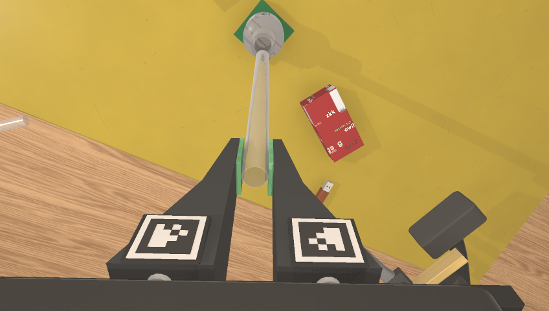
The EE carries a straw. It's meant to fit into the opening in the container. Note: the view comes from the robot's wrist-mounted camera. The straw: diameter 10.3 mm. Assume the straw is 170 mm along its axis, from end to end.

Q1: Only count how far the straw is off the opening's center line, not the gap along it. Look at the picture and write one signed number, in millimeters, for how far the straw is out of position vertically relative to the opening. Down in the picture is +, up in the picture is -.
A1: +7.1 mm

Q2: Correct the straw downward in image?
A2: No

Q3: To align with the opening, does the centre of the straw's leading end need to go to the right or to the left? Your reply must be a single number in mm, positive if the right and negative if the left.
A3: 0.3

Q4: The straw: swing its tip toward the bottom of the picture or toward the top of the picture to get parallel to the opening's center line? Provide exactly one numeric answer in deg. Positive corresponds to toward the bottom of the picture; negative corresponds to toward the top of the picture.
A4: 3

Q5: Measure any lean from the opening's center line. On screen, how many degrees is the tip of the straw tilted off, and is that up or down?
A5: 3°, up
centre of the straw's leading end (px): (262, 56)
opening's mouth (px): (262, 45)
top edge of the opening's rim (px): (262, 36)
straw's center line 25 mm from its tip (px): (262, 65)
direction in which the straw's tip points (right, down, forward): [-0.01, -0.53, 0.85]

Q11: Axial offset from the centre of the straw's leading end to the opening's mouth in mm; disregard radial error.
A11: Can't tell exactly when looking along the axis: about 0 to 30 mm. A look from the side would settle it.
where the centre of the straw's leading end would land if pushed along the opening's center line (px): (262, 54)
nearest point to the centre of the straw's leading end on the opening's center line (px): (262, 47)
